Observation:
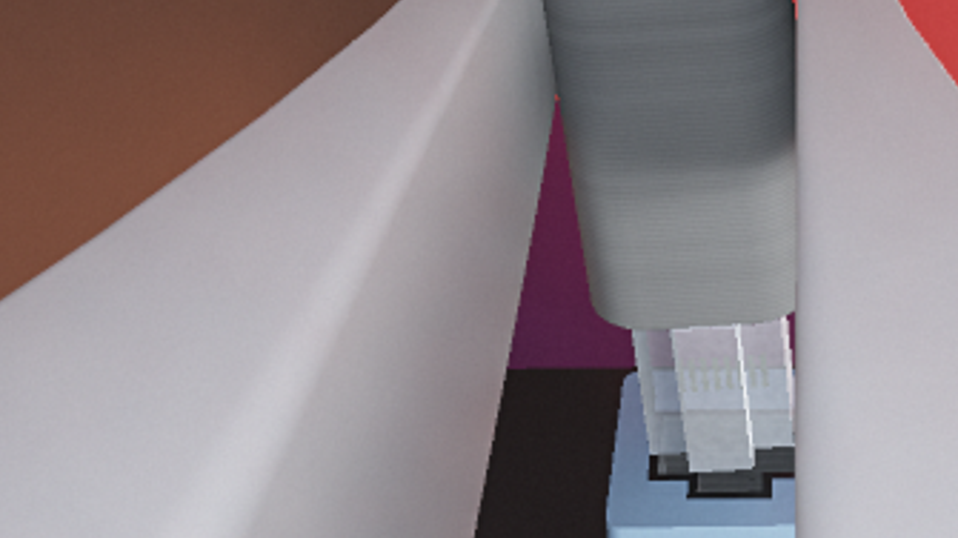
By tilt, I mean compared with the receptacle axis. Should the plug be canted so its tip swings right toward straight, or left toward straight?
Left

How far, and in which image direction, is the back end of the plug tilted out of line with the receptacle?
4° to the left

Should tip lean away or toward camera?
toward

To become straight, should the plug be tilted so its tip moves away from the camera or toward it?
It should be tilted so its tip moves toward the camera.

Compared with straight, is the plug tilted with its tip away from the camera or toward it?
It's tilted with its tip away from the camera.

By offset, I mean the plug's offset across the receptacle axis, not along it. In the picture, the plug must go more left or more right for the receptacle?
More right

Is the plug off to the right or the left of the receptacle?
It's off to the left.
